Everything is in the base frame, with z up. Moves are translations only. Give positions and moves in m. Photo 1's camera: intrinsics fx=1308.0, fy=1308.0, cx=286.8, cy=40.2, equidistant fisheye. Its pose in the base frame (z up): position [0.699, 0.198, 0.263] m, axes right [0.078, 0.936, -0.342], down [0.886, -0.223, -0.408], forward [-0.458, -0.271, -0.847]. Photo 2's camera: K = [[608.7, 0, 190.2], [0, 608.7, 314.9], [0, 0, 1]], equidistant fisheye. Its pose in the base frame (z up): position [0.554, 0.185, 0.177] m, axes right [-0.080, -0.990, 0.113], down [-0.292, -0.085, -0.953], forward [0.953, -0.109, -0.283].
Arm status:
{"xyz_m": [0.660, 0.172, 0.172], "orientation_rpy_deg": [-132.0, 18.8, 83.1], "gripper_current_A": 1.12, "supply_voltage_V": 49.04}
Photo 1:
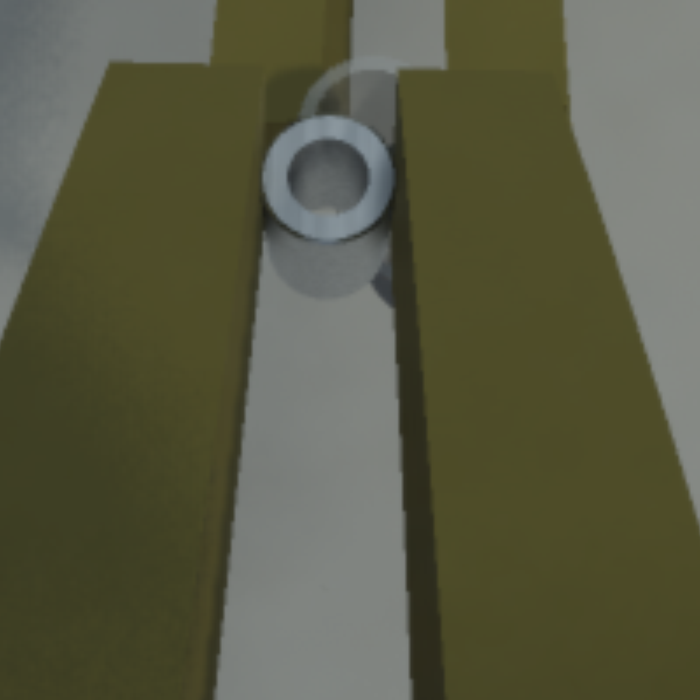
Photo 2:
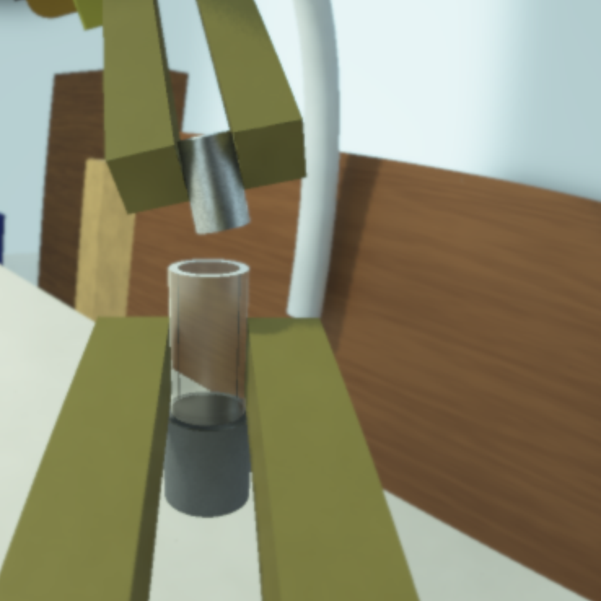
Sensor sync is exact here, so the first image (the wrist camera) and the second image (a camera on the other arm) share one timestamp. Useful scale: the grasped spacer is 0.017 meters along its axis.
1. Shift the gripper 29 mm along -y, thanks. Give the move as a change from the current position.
[0.000, -0.029, 0.000]
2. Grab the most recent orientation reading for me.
[-132.0, 18.8, 83.1]
